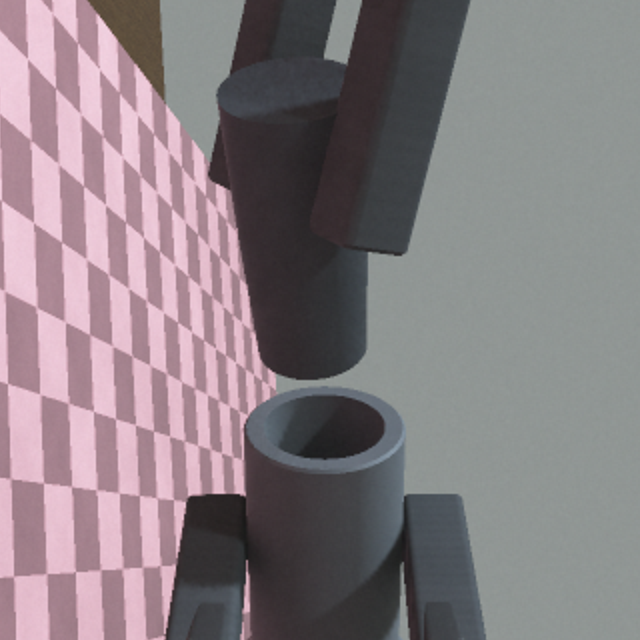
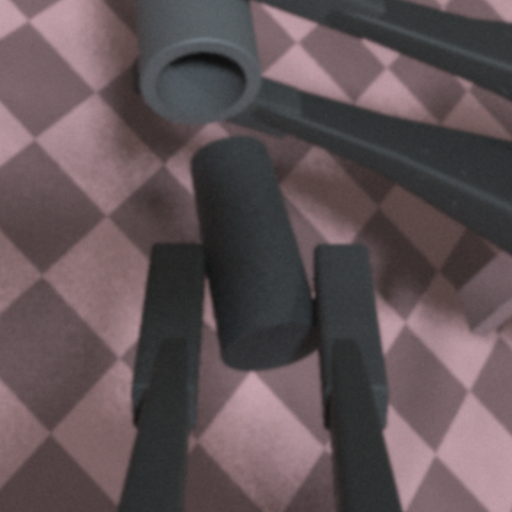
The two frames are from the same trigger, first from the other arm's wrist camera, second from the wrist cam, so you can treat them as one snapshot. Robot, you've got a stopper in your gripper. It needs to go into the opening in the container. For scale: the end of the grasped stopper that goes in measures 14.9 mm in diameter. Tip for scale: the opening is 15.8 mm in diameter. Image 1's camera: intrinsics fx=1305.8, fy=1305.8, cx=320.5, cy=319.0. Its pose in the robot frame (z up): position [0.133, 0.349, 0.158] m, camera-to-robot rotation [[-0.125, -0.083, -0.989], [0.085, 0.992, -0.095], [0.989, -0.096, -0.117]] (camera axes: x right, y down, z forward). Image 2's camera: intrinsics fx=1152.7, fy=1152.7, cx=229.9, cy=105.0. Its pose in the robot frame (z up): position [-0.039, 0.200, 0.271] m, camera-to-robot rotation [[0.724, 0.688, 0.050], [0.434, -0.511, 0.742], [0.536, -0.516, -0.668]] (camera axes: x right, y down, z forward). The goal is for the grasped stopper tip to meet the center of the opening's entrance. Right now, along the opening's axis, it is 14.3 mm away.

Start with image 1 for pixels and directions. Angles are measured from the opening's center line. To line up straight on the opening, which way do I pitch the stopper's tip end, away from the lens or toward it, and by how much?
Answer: Toward the lens, 9°
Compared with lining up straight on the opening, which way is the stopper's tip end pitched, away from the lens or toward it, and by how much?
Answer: Away from the lens, 9°
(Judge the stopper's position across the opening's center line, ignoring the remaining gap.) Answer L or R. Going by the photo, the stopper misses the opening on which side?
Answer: L
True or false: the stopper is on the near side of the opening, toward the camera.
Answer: True
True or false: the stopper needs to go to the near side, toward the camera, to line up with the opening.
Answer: False
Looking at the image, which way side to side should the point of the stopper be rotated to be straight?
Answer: Left
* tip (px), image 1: (312, 345)
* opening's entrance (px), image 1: (324, 425)
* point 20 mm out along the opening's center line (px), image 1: (324, 286)
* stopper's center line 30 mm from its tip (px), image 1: (293, 125)
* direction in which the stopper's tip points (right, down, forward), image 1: [0.07, 0.81, 0.59]
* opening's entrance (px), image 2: (201, 84)
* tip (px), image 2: (228, 159)
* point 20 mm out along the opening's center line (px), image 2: (210, 173)
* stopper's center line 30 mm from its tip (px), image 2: (267, 322)
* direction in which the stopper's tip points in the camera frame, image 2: [-0.19, -0.79, 0.58]
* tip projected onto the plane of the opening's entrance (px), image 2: (221, 97)
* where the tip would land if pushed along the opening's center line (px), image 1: (313, 445)
